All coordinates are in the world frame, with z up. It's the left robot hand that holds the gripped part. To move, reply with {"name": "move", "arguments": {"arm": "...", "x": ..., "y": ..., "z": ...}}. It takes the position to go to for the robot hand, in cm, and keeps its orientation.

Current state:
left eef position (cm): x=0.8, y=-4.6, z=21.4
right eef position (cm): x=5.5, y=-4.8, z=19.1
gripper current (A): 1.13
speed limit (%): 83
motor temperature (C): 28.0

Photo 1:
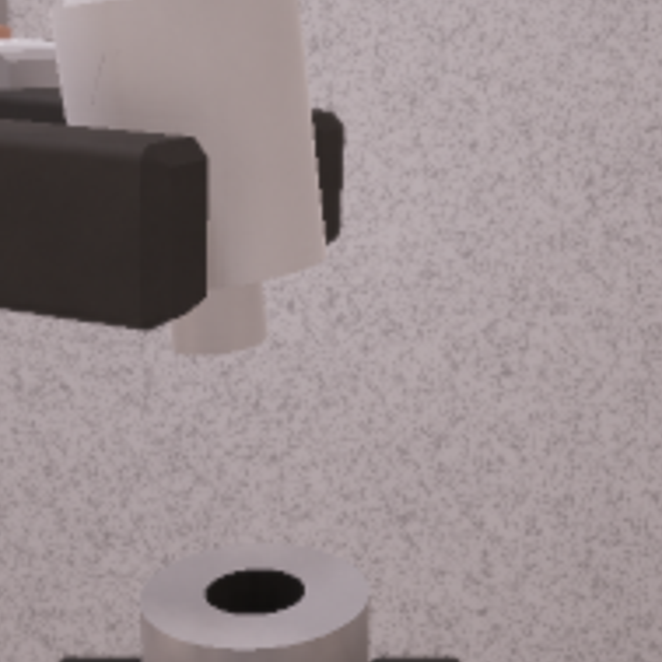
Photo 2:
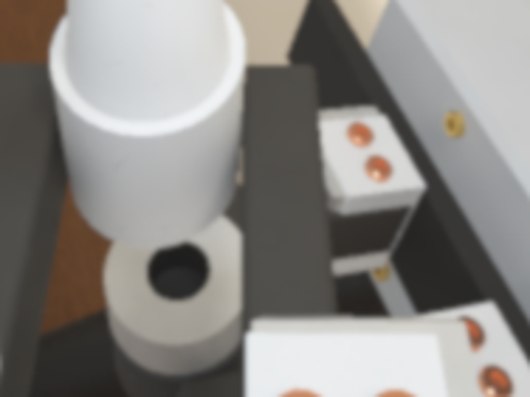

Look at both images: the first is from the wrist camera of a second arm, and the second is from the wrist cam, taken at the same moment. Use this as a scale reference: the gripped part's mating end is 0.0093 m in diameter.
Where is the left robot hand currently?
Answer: x=0.8, y=-4.6, z=21.4
